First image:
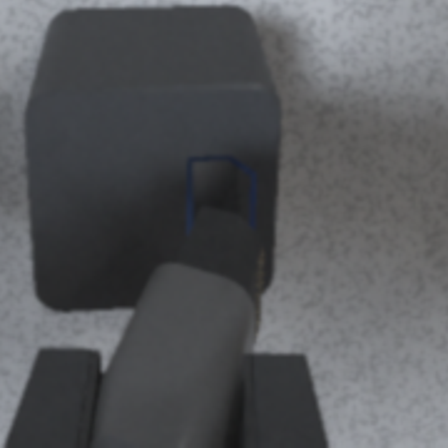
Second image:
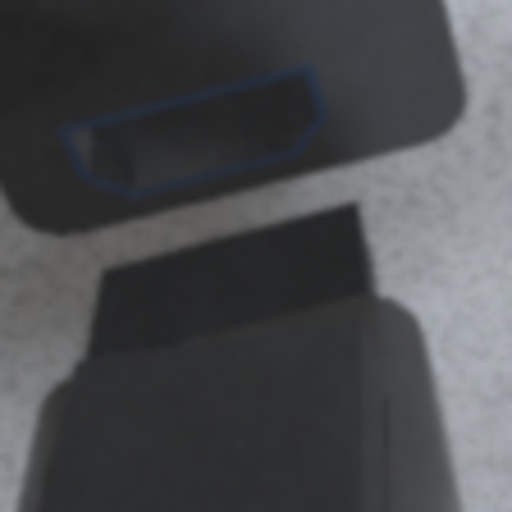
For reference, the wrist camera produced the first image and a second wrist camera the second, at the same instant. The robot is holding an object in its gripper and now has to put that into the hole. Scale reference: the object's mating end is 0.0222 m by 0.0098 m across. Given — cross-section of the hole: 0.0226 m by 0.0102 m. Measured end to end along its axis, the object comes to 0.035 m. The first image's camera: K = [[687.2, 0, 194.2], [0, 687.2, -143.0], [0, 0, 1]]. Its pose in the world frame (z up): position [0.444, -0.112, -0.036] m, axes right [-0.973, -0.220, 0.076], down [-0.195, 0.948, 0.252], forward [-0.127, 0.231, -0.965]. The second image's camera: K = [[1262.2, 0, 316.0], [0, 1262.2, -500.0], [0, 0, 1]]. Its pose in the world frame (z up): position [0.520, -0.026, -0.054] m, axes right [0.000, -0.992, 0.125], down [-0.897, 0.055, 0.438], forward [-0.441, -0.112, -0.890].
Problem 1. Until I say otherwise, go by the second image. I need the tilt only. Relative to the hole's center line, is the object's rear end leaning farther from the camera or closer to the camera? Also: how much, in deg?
closer, 23°

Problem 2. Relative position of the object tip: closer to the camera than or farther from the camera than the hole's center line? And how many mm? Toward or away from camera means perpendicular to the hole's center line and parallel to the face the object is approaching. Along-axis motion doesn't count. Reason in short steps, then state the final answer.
The second image: leading end at (244, 286), hole at (201, 136)
The first image: leading end at (231, 273), hole at (221, 215)
Let g be the gap along the axis, d the offset away from the second image's camera, and s the offset to the right in the second image
s ≈ 3.0 mm
In the second image it looks 11.6 mm out along the axis: 0.8 g + 0.61 d - 0.01 s = 11.6
In the first image it looks 0.3 mm across the axis (right is positive): 0.94 d + 0.34 s = 0.3
Solving: g = 15.1 mm, d = -0.8 mm
Answer: closer, 0.8 mm

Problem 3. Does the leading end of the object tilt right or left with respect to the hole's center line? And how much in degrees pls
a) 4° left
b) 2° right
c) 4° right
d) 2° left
c
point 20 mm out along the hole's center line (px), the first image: (236, 317)
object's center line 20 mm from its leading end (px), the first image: (187, 396)
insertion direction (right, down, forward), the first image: [-0.08, -0.25, 0.96]
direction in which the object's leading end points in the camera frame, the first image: [0.33, -0.22, 0.92]
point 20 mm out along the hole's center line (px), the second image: (212, 354)
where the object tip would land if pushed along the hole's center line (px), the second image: (232, 127)
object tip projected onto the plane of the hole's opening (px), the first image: (220, 200)
